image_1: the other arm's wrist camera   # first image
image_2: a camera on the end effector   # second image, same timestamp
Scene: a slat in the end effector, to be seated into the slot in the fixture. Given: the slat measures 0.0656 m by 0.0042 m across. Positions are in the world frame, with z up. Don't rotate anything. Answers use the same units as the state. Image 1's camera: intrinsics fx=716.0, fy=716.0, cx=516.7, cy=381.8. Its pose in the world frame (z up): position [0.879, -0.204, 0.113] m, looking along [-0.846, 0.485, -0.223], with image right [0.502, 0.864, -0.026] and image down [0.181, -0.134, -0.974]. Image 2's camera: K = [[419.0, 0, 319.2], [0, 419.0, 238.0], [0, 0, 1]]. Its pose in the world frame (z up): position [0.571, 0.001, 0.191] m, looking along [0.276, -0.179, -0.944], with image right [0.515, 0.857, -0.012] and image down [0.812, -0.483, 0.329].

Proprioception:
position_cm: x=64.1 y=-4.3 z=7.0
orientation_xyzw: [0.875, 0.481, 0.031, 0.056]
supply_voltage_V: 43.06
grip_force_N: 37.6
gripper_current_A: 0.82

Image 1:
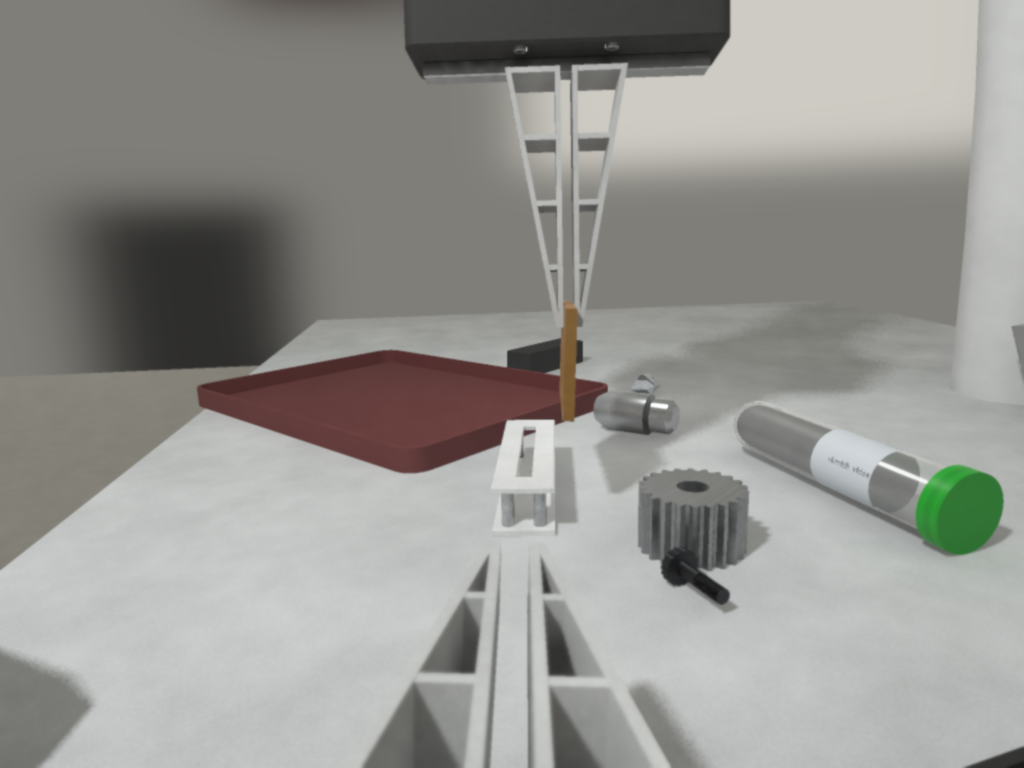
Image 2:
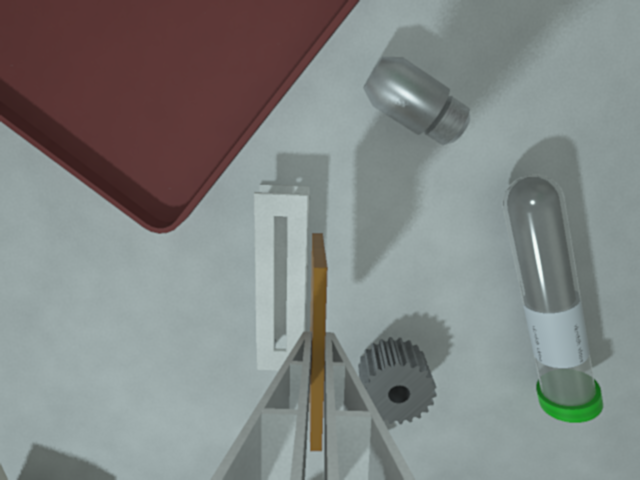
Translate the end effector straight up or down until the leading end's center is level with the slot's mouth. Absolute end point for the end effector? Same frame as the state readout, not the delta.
x=64.1 y=-4.3 z=5.1

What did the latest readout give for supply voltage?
43.06 V

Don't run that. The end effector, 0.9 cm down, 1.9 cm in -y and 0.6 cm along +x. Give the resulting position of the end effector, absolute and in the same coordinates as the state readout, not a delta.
x=64.7 y=-6.2 z=6.1
